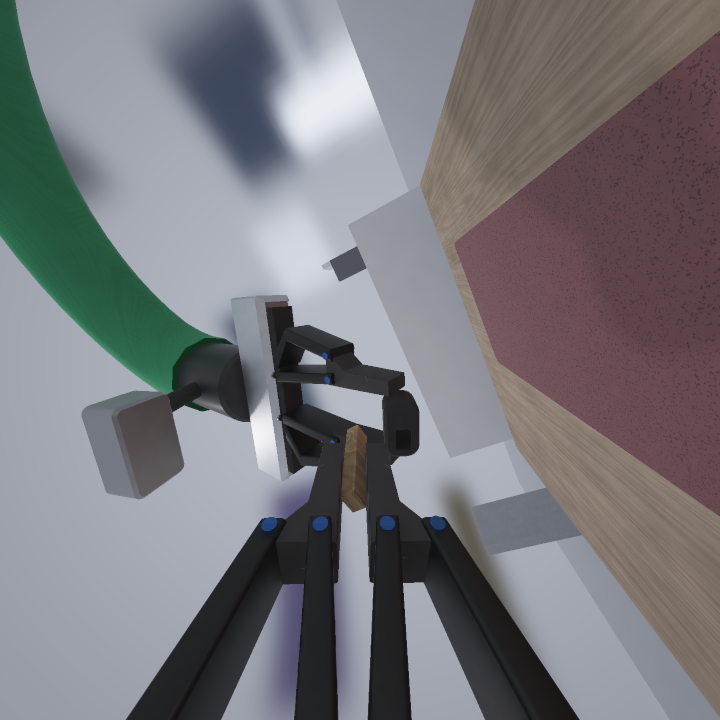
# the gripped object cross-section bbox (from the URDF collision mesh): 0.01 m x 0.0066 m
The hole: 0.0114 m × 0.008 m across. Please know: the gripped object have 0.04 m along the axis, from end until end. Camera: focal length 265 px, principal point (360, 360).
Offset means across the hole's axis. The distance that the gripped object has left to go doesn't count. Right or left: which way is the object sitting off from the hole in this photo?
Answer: left
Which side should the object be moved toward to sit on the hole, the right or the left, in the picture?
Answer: right
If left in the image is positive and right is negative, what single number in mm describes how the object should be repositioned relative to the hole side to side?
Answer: -23.9 mm
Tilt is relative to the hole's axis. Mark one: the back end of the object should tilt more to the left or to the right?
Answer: right
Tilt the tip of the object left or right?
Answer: Left
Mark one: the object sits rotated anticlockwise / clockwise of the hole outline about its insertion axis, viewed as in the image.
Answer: anticlockwise
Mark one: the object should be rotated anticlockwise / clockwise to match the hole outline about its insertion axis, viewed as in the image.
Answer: clockwise
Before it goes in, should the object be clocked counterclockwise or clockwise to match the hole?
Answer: clockwise
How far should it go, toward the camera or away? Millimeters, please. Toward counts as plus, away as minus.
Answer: -7.0 mm
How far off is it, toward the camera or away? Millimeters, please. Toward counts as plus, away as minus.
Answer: +7.0 mm
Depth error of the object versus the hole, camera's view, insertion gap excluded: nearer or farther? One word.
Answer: nearer
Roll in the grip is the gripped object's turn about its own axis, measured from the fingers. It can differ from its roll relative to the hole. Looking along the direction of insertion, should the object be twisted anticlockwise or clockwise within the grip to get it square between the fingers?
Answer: clockwise
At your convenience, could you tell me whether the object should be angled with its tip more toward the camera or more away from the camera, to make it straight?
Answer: Away
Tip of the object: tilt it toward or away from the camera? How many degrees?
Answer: Away, 11°
